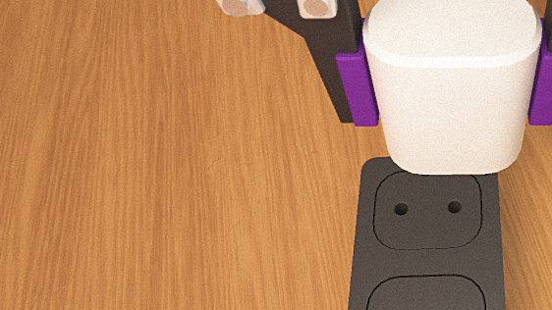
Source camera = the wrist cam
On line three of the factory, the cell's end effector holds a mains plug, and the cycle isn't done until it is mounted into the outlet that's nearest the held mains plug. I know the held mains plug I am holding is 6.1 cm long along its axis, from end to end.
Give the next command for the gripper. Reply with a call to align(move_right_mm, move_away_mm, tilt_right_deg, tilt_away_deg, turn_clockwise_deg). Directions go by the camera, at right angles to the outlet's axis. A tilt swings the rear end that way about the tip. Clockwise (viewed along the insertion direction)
align(-11.5, -1.0, -4, -3, 0)
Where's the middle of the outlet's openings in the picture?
(427, 207)
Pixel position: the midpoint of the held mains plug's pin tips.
(455, 170)
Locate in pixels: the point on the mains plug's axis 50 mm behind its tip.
(453, 57)
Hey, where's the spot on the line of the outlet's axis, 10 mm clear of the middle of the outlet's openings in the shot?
(424, 195)
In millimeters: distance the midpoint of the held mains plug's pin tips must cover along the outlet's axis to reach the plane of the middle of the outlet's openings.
20.3 mm
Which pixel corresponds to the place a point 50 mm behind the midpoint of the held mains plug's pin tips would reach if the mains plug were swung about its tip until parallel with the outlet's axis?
(439, 67)
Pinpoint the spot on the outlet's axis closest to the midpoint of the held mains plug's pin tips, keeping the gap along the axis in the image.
(420, 181)
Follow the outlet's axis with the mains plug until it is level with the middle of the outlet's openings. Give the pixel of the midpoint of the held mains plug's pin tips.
(459, 198)
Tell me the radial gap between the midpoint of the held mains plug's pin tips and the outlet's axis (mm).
11.6 mm
